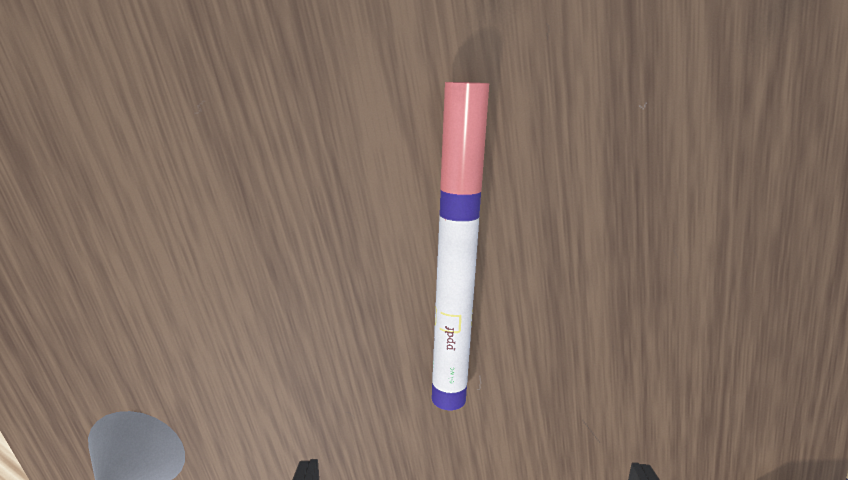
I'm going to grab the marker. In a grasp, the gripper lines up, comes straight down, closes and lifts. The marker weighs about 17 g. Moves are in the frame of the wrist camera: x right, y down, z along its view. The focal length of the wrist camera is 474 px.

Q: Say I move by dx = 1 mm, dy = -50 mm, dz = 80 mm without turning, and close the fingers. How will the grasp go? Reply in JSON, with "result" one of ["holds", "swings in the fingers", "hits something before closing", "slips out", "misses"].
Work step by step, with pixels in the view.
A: Open fingertips: (362, 260) and (548, 262)
Their height above the table: 5 mm
Way in: clear.
The fingers overlap it by 11 mm from their tips.
Width at the pads: 15 mm
Once gripped, the pads press on it head-on.
Weight: about 17 g
Center of mass: (456, 259), 2 mm horizontally from the middle of where it's gripped
The pads can hold that.
Answer: {"result": "holds"}
